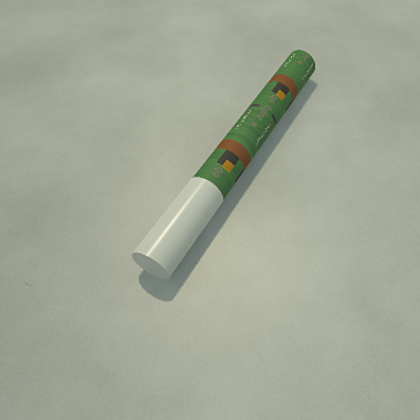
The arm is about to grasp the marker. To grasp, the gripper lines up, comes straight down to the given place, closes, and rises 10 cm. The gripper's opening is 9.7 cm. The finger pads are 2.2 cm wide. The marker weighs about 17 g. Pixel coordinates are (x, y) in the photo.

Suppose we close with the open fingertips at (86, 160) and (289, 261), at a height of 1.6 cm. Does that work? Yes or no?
No
